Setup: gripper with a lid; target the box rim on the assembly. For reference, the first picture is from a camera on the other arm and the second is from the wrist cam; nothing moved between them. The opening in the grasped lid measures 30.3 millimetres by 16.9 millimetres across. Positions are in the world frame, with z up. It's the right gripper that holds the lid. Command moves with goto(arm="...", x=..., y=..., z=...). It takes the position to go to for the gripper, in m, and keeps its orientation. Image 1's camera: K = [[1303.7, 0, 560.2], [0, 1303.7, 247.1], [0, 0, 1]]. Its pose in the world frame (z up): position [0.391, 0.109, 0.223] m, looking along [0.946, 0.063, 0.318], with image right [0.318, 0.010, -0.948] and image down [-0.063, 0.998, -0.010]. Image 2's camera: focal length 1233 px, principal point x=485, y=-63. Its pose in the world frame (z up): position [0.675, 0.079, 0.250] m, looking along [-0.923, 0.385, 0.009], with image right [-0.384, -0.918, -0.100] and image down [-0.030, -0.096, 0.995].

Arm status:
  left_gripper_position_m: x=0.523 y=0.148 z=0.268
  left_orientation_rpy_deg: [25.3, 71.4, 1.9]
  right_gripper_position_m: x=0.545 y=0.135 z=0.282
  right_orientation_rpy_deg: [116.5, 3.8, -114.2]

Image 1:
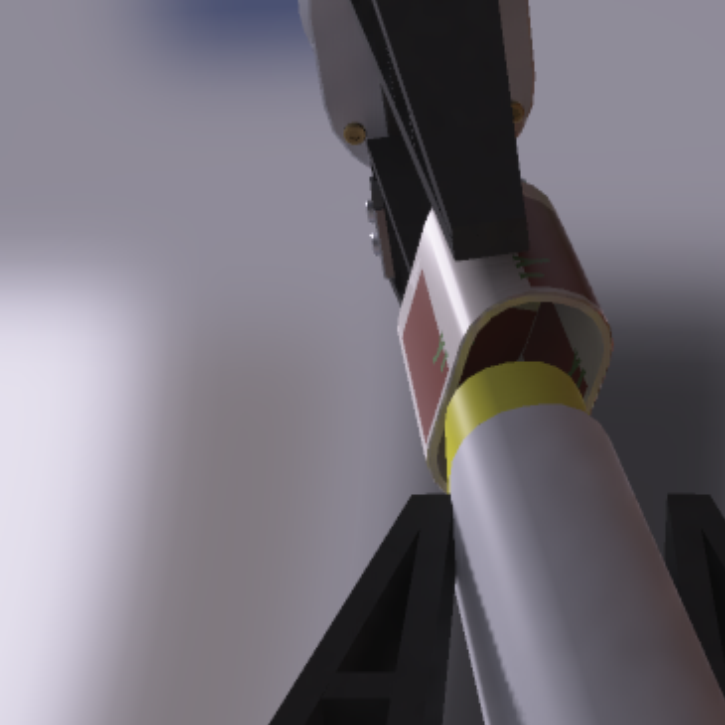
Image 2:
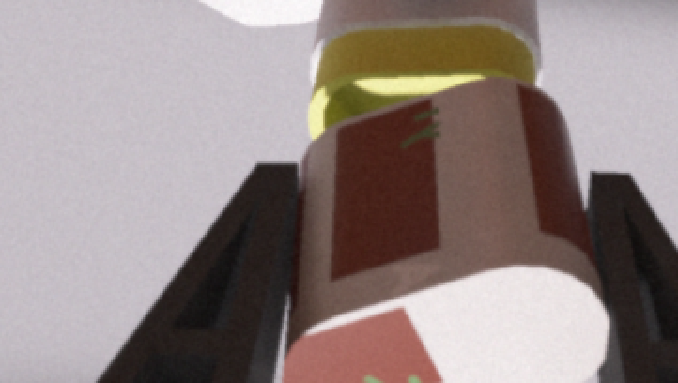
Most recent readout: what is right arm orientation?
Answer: [116.5, 3.8, -114.2]
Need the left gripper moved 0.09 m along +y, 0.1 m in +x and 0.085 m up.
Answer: goto(arm="left", x=0.623, y=0.238, z=0.353)
